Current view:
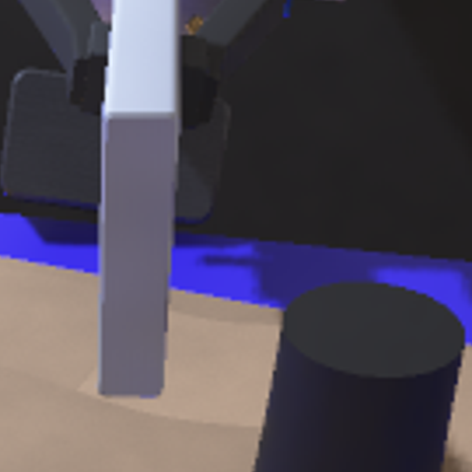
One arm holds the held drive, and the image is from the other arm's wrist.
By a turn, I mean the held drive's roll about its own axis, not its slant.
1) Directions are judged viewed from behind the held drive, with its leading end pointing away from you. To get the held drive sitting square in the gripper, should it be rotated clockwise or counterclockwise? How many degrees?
counterclockwise, 8°
